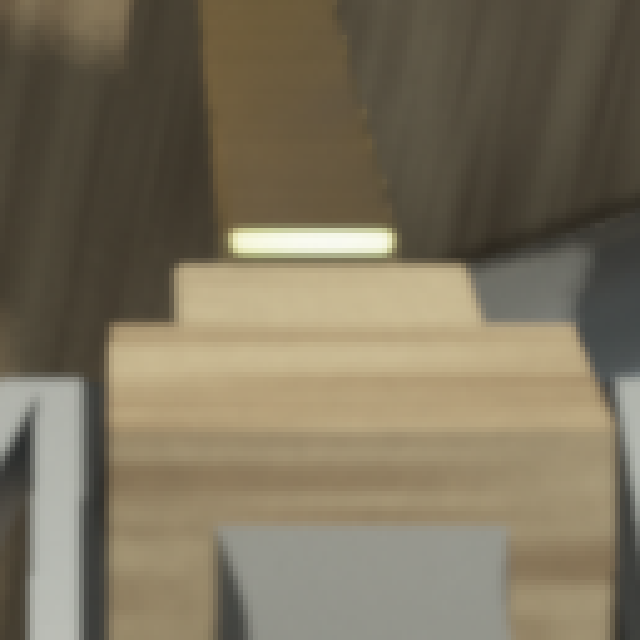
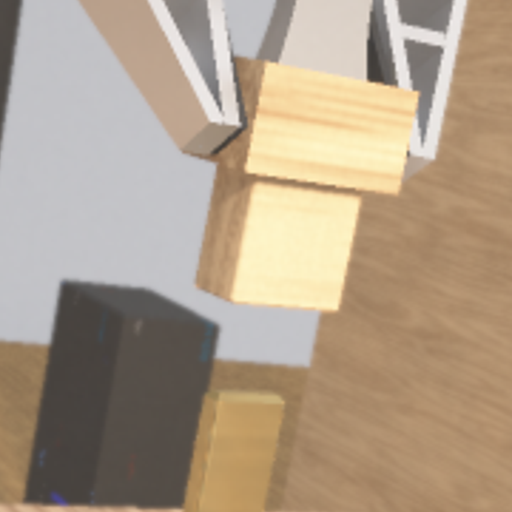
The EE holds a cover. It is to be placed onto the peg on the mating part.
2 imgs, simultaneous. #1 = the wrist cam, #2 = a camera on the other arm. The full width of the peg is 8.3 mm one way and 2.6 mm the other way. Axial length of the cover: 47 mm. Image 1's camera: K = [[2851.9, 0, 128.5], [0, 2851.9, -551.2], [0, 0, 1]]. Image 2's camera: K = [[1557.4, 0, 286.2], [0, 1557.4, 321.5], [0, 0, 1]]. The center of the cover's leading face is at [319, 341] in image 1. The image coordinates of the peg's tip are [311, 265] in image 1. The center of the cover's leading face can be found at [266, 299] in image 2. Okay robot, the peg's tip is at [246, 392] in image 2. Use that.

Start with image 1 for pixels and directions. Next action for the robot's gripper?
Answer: It's lined up and straight, so guide it straight on.

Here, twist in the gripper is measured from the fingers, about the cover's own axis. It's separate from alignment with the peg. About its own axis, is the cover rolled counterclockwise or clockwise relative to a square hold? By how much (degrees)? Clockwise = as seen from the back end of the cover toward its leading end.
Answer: 0°
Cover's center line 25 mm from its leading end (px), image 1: [368, 617]
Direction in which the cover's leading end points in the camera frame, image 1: [0.00, -0.06, 1.00]
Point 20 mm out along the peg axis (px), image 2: [285, 188]
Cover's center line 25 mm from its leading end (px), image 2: [317, 38]
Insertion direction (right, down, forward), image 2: [-0.19, 0.97, 0.15]
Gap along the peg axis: 9.2 mm
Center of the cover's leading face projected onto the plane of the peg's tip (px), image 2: [248, 392]
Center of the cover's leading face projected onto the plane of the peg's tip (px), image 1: [306, 265]

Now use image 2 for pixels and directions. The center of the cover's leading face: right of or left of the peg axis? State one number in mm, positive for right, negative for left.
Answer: +0.2
